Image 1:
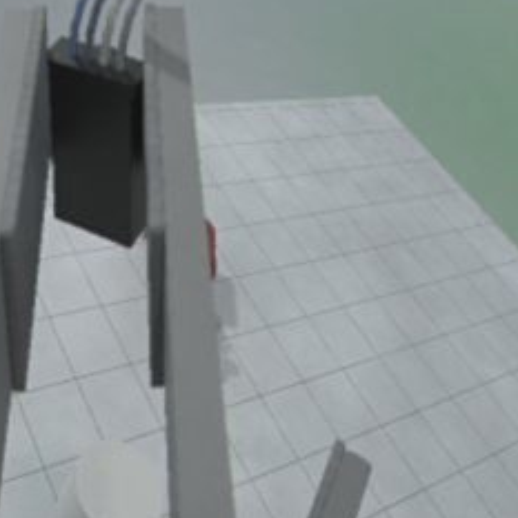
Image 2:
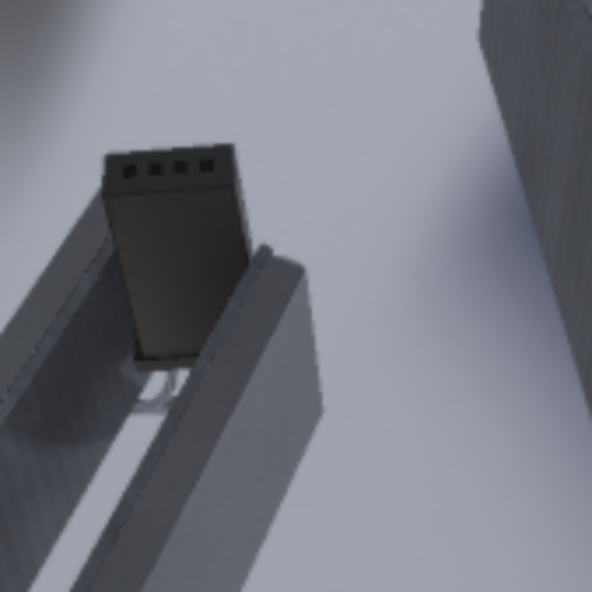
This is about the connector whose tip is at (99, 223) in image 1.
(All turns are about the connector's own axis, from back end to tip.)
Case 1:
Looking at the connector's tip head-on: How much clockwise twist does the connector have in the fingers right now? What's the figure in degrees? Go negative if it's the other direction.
-28
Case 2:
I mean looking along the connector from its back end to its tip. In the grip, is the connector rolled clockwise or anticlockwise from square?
Clockwise
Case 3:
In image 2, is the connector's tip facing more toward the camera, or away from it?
Toward
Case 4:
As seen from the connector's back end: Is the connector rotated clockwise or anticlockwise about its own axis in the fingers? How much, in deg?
28 deg clockwise
